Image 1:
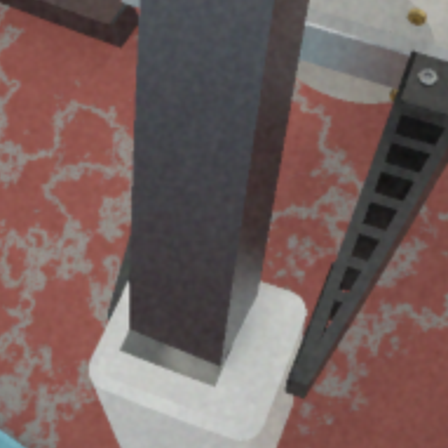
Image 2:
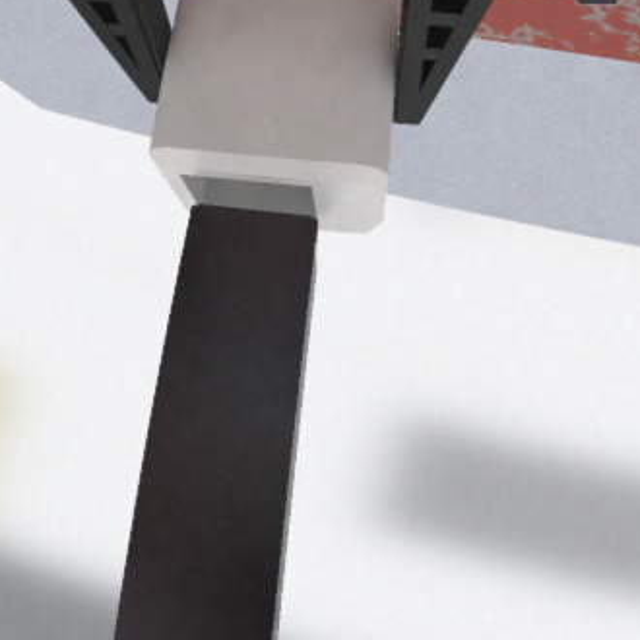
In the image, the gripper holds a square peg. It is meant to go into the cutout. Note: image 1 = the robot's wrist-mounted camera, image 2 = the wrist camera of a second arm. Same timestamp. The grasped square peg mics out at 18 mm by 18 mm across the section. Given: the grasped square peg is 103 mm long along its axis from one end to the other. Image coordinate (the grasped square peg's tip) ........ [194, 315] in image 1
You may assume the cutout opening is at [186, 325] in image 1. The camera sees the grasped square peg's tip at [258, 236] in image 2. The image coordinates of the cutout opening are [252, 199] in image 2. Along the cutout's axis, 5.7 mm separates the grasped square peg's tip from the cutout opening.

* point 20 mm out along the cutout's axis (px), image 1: [180, 284]
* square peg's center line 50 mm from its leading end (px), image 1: [214, 125]
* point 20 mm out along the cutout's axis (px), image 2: [236, 329]
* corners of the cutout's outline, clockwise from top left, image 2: [178, 173], [311, 186], [317, 222], [201, 210]
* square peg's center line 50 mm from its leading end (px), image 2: [209, 573]
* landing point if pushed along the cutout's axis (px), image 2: [262, 199]
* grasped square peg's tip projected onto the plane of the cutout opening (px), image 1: [195, 326]

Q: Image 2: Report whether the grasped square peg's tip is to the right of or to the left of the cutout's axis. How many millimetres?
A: right, 1.6 mm

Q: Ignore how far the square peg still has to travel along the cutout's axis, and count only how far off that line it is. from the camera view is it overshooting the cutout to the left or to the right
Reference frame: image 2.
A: to the right

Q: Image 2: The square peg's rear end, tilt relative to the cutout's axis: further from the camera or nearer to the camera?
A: nearer

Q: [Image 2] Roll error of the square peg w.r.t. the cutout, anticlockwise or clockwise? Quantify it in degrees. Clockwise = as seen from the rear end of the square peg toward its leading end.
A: clockwise, 2°

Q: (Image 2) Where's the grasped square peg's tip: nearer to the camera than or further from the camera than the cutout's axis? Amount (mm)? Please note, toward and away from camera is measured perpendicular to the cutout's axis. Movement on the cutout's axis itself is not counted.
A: nearer, 0.8 mm

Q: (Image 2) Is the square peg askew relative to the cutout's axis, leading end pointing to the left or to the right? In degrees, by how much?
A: right, 2°
